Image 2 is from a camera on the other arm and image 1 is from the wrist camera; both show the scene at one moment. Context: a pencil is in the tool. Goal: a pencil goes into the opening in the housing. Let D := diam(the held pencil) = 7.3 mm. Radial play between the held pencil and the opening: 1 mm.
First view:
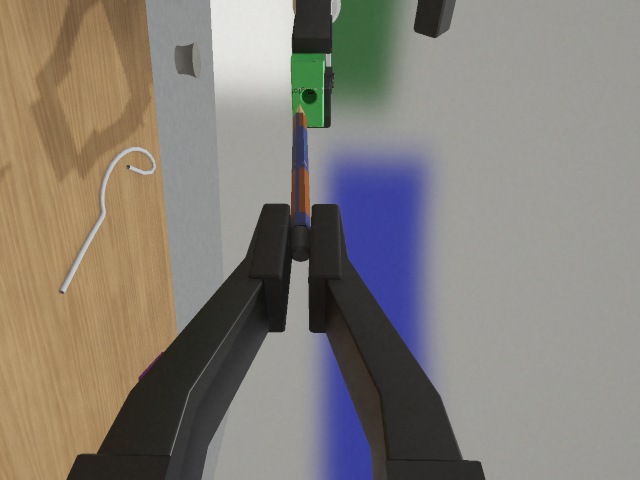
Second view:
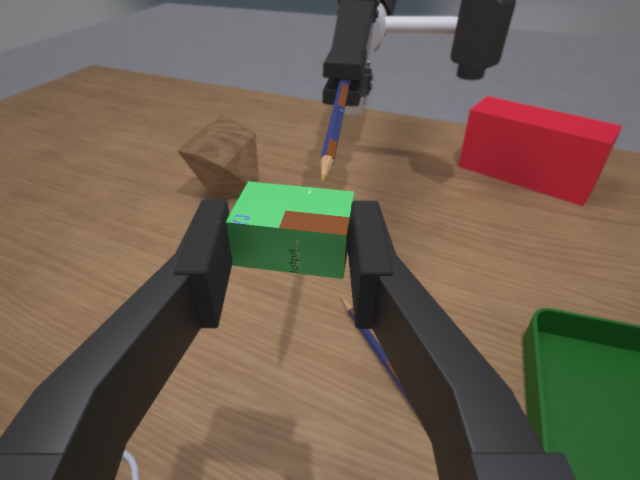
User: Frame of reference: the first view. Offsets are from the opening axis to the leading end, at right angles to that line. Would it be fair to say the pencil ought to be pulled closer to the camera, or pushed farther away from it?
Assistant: pushed
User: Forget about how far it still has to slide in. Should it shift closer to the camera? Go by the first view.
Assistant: No
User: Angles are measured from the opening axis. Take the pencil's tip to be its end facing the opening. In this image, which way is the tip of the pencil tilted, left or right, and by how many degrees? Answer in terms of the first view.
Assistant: Left, 3.1 degrees
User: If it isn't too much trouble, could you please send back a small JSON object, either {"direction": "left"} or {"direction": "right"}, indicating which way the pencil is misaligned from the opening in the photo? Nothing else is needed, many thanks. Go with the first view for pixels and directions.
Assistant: {"direction": "left"}
